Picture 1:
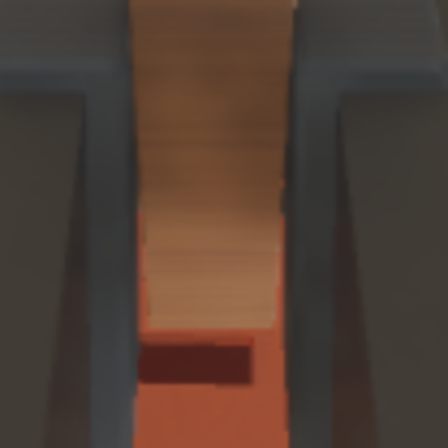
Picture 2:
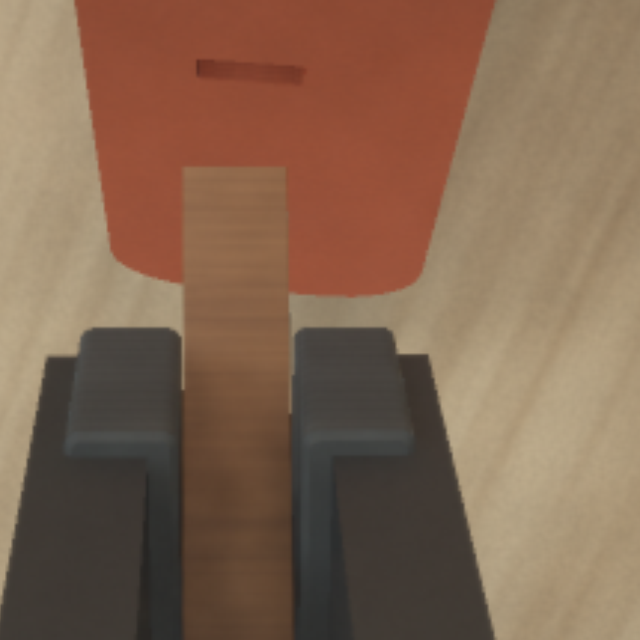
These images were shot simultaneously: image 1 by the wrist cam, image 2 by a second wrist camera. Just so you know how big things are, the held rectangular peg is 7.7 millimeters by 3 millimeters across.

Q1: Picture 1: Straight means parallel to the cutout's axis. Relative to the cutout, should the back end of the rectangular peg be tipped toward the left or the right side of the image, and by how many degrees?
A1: Toward the right side, 5 degrees

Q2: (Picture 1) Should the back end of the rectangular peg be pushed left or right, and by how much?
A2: Right, 5°

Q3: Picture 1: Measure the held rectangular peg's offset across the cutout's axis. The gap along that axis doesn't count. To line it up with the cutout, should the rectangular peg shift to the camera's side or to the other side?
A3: the camera's side

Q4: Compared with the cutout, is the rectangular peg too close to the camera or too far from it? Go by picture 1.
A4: Too far

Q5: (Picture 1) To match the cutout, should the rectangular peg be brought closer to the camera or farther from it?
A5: Closer
